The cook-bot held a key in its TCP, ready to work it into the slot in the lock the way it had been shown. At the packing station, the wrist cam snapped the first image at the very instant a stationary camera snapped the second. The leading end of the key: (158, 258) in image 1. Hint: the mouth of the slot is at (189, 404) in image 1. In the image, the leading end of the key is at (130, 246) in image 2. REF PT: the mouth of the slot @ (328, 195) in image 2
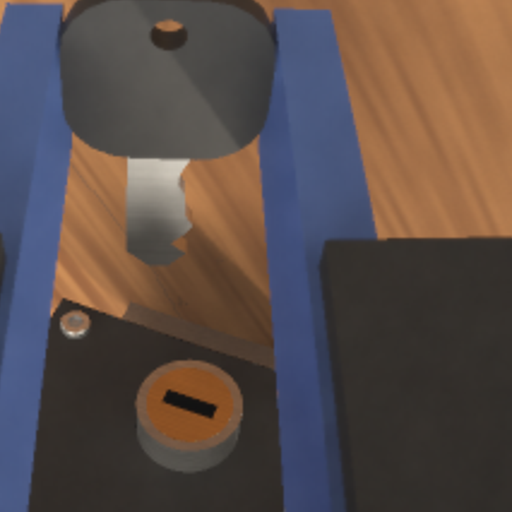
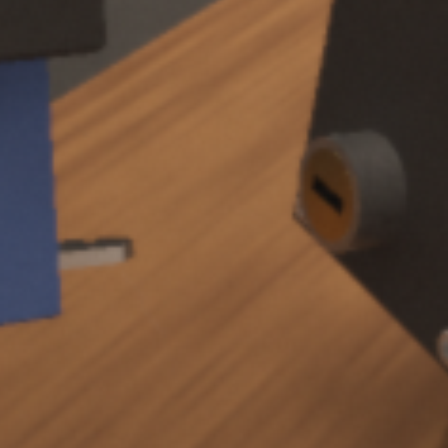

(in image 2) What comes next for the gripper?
Roll the key 21° clockwise, as seen from its rear end. Shift the key 0.34 cm toward the top of the picture and 0.51 cm further from the camera. Then guide it straight in.
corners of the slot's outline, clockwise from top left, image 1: (167, 388), (217, 406), (212, 419), (161, 401)
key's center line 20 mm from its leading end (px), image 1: (162, 159)
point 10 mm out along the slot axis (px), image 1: (192, 373)
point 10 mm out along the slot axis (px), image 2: (271, 202)
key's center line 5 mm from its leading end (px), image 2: (98, 250)
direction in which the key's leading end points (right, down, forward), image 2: [0.93, -0.10, 0.34]
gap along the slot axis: 3.68 cm
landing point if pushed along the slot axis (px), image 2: (348, 214)
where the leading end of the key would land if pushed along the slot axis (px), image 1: (155, 392)
